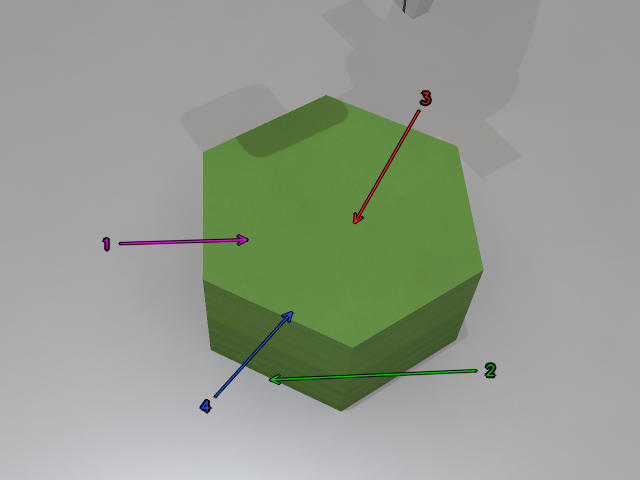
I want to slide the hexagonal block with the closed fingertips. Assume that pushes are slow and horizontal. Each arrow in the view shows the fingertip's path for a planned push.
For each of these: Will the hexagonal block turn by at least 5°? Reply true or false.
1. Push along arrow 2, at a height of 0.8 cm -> true
